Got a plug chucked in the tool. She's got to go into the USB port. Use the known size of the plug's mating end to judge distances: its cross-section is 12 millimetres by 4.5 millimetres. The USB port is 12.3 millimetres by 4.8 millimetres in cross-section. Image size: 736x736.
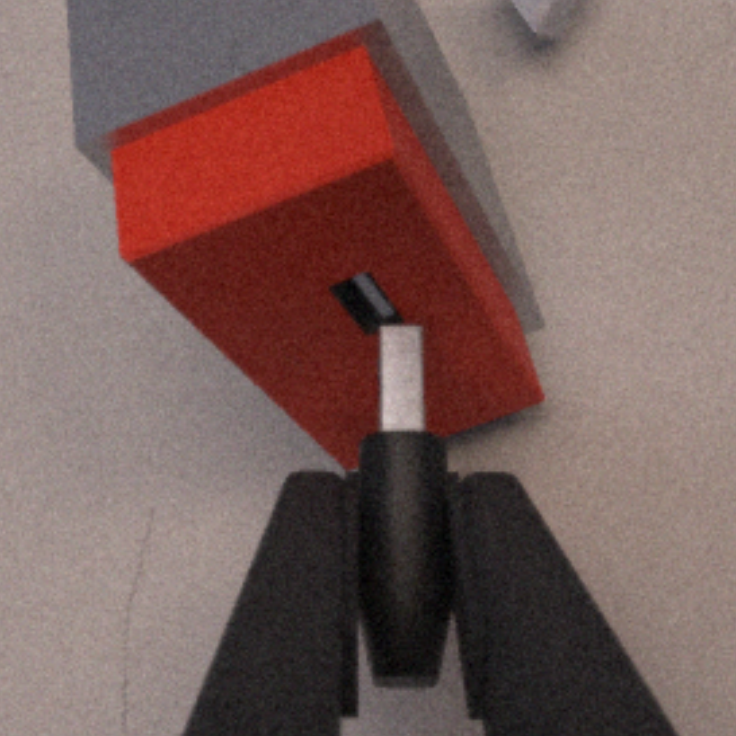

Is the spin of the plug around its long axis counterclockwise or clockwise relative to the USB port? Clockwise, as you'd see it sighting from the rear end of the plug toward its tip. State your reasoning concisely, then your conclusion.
Across its tip, its midline runs from x=378, y=343 to x=419, y=343
Matched to the USB port, that would run from x=379, y=345 to x=418, y=341
So it's rolled about 20° clockwise
=> clockwise

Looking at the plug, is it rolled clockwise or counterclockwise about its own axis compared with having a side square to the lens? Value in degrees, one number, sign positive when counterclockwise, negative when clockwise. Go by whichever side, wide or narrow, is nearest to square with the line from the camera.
-2

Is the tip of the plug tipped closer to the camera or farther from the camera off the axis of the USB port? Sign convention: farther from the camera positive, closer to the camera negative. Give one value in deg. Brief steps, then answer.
If it were straight, the plug would be seen about 61° from end-on
It's seen about 70° from end-on
Its rear end leans 70 - 61 = 9° farther from the camera, so its tip points closer to the camera
=> -9

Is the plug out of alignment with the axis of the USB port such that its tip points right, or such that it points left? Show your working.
Tip at x=398, y=343
30 mm back along its center line: x=404, y=635
If it were straight, that would be at x=468, y=617
The difference has a component of 67.7 px left
At about 10.37 px/mm, that's 67.7 / 10.37 = 6.5 mm
Its rear end leans asin(6.5 / 30) = 13° that way, so its tip points right
=> right

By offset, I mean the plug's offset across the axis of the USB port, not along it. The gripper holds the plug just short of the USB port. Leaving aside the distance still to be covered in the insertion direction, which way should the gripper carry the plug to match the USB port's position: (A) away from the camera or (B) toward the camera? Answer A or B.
B

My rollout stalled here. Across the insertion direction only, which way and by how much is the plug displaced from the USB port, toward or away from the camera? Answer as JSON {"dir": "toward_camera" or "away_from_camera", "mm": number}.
{"dir": "away_from_camera", "mm": 7.0}
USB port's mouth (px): x=367, y=305
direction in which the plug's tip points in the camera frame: [0.01, -0.86, 0.51]
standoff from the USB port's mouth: 1.5 mm
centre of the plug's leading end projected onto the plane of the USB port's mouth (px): x=395, y=331
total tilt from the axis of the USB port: 15°
